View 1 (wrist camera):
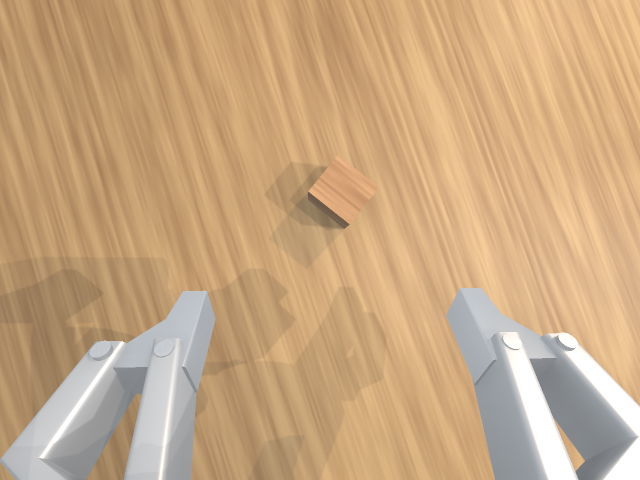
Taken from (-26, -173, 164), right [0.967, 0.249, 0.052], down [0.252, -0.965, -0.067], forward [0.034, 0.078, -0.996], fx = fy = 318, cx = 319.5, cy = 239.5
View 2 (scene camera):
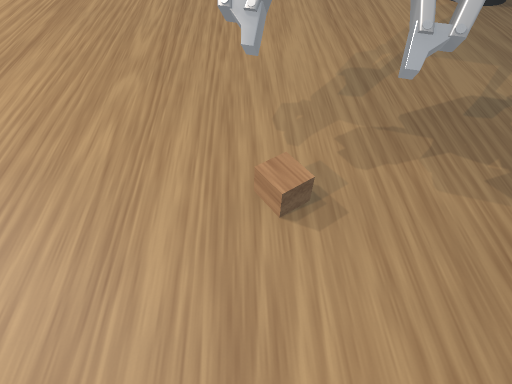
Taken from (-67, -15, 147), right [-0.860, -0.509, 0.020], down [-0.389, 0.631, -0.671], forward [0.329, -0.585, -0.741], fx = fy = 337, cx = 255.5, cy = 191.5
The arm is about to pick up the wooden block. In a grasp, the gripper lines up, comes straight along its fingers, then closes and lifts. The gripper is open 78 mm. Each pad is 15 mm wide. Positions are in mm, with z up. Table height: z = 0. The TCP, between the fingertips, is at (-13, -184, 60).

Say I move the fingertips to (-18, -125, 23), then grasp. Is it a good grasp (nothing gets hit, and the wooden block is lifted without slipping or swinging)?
No.

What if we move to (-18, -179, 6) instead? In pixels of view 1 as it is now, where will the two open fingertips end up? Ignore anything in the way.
(236, 278) and (394, 277)

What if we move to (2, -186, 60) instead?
(254, 325) and (493, 321)

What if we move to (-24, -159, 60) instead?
(198, 221) and (436, 222)

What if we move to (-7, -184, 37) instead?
(244, 301) and (440, 299)

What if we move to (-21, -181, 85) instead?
(153, 303) and (470, 299)

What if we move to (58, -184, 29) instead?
(396, 336) and (572, 333)

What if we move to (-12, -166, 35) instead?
(243, 253) and (434, 253)

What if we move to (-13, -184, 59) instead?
(212, 305) and (450, 302)
